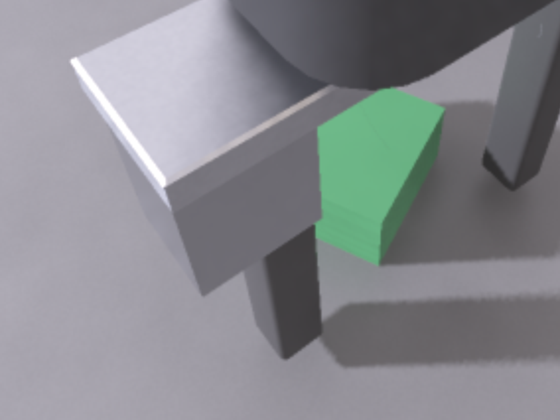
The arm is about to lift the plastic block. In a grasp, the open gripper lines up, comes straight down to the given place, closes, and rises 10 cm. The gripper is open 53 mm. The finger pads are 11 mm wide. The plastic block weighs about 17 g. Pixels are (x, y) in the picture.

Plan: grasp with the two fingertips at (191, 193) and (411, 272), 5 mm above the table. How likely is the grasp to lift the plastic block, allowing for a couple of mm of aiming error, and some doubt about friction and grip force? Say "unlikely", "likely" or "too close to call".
unlikely
